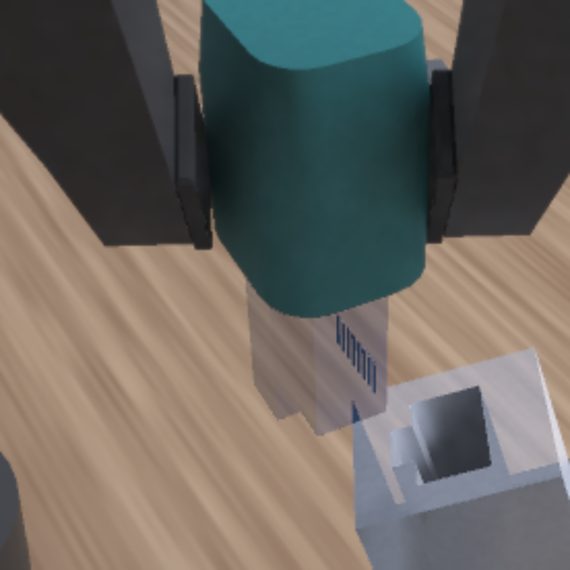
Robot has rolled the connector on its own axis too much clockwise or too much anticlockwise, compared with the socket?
anticlockwise
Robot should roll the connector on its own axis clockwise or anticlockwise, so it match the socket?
clockwise
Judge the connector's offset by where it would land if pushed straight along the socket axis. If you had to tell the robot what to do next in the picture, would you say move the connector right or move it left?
I'd say move it right.
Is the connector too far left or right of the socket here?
left
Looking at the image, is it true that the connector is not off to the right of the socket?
Yes
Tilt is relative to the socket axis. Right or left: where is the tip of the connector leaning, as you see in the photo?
left
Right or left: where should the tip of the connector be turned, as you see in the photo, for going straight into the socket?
right
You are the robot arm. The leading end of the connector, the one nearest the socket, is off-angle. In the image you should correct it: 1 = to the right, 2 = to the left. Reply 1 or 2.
1
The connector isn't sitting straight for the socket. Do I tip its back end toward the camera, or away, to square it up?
Away
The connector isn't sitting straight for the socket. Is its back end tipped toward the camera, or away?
Toward
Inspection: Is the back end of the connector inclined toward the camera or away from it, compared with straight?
The back end is inclined 11° toward the camera.
